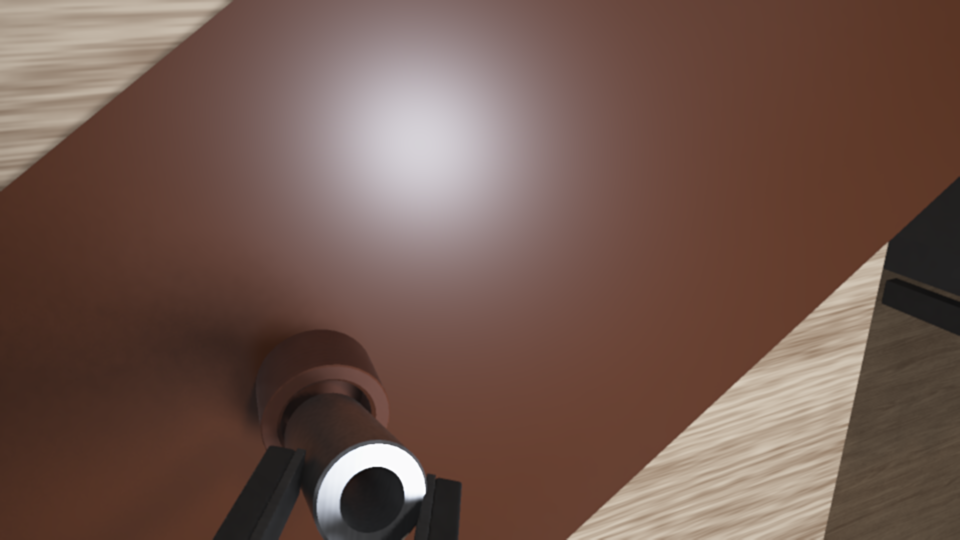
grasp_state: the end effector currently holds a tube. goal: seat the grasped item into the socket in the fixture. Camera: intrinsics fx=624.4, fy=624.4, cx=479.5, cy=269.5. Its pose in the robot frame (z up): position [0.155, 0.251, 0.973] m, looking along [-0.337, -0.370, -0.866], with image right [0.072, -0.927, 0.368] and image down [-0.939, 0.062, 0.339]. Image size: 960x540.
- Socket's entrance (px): (328, 422)
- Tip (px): (328, 435)
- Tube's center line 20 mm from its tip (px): (344, 458)
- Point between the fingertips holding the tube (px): (363, 482)
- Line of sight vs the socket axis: 34°
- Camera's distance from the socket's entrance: 17.2 cm
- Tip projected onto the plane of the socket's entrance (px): (324, 422)
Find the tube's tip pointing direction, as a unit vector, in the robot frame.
[-0.32, 0.03, -0.95]
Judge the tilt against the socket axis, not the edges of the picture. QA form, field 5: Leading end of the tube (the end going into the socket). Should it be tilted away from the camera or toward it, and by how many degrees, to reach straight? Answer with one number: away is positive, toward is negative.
-18°
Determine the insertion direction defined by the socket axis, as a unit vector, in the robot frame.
[0.00, 0.00, -1.00]
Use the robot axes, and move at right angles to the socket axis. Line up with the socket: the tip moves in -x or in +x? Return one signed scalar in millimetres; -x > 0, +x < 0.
0.2
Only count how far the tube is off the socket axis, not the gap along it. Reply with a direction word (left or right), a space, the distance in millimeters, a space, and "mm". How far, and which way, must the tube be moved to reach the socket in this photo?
right 0.7 mm
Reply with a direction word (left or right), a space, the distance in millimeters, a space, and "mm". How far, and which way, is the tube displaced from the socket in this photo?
left 0.7 mm
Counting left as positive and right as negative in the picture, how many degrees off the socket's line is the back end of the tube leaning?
-6°
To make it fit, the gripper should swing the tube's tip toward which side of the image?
Right
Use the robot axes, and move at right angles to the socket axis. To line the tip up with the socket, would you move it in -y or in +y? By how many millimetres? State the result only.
0.8 mm -y
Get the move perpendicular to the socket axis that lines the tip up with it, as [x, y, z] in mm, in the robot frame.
[-0.2, -0.8, 0.0]
